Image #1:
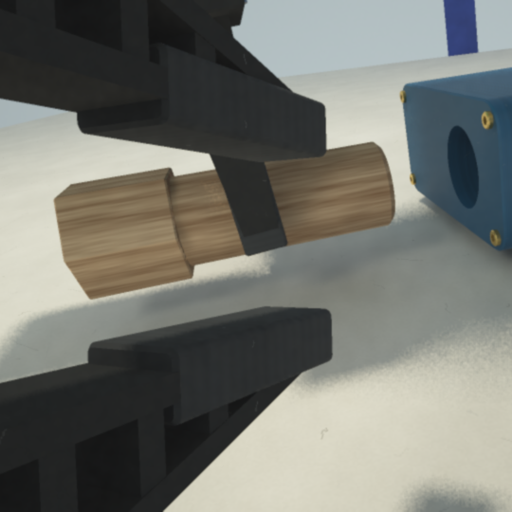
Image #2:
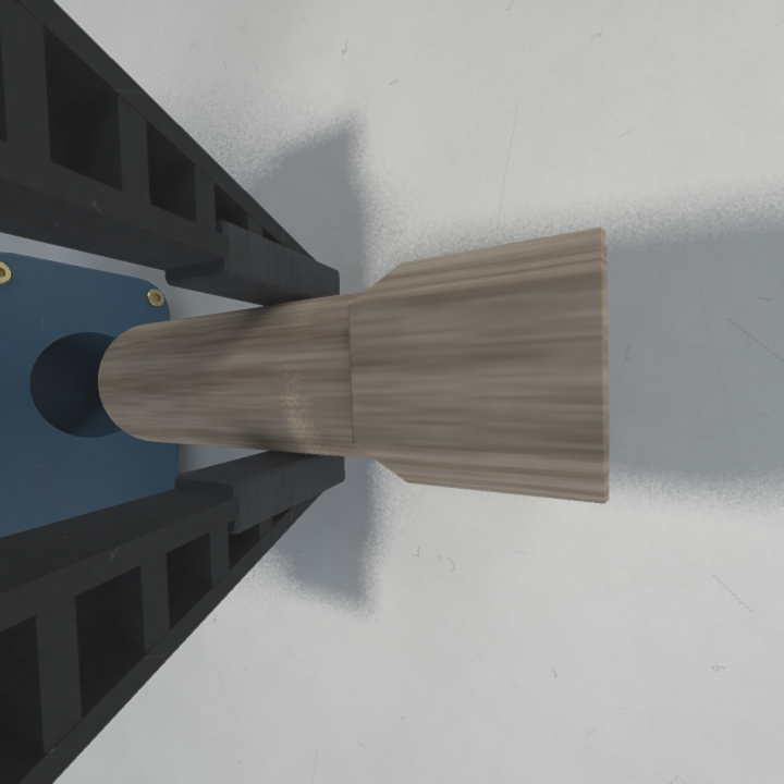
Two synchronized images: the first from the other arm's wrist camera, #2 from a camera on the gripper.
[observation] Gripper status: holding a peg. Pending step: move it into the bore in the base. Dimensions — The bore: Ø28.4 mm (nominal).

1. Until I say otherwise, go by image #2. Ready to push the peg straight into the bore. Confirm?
Yes. It's lined up and straight, so push it straight in.
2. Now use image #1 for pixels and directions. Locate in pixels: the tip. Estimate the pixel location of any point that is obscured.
(384, 182)
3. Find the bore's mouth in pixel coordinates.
(462, 167)
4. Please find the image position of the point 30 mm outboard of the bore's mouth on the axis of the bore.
(377, 183)
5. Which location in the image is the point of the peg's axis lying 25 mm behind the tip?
(310, 197)
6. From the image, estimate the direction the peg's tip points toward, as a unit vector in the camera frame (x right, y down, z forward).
[0.96, -0.21, 0.21]
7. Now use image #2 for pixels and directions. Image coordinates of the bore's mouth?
(96, 385)
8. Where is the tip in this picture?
(158, 382)
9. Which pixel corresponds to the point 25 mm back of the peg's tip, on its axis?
(231, 380)
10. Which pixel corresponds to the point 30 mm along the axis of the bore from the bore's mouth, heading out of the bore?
(164, 382)
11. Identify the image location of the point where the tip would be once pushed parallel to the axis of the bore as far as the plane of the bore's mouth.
(96, 385)
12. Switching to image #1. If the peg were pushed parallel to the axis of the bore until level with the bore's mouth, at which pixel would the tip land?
(462, 168)
